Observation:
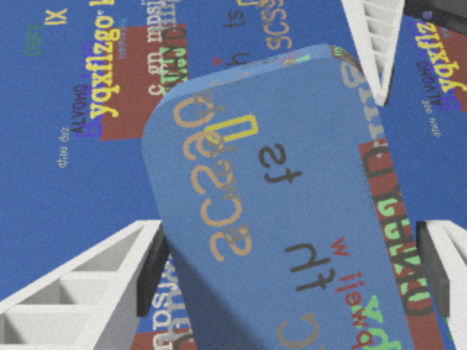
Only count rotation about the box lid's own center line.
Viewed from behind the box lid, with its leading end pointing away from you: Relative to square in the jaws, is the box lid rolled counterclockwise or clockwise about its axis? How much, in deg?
Counterclockwise, 16°
